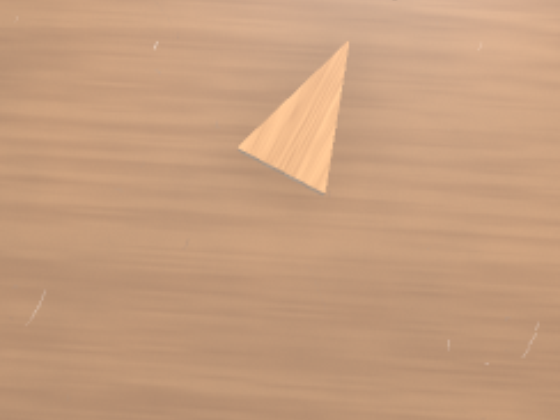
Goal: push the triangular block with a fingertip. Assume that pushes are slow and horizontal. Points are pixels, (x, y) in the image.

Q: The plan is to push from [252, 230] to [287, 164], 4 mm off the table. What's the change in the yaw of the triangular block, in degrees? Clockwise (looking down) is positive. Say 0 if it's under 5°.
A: 0

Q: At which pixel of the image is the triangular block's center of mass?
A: [303, 128]

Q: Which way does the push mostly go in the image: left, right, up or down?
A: up
